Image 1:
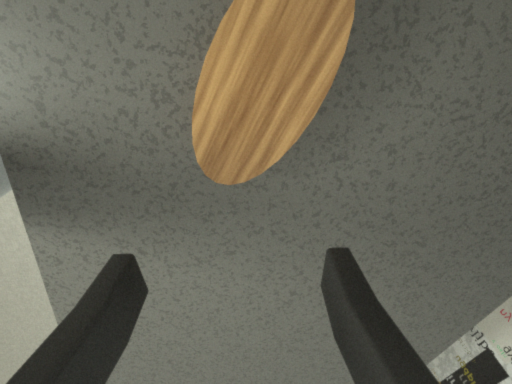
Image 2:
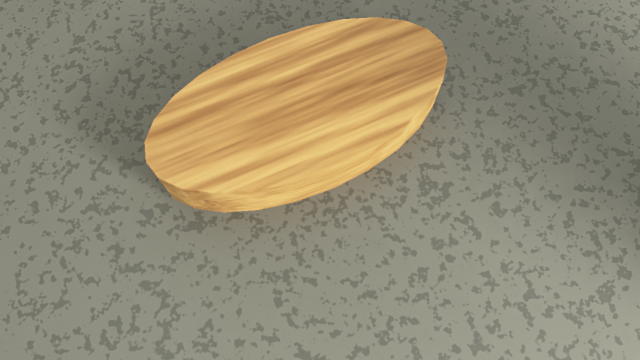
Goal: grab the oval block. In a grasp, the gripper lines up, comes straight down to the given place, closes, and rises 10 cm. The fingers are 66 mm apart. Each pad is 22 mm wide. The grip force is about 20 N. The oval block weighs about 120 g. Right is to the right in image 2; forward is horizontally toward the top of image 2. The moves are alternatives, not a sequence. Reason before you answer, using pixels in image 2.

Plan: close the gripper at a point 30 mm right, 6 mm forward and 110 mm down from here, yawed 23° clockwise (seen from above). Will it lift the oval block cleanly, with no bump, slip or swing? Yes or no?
Open fingertips: [402, 10] and [482, 108]
Their height above the table: 10 mm
Way in: clear.
The fingers overlap it by 15 mm from their tips.
They meet a corner or a slope.
That's too steep for friction to hold.
Answer: No

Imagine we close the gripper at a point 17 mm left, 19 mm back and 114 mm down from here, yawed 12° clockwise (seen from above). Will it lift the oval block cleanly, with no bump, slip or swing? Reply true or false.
Open fingertips: [302, 61] and [395, 152]
Their height above the table: 7 mm
Way in: a finger hits the oval block at [316, 27].
Answer: false
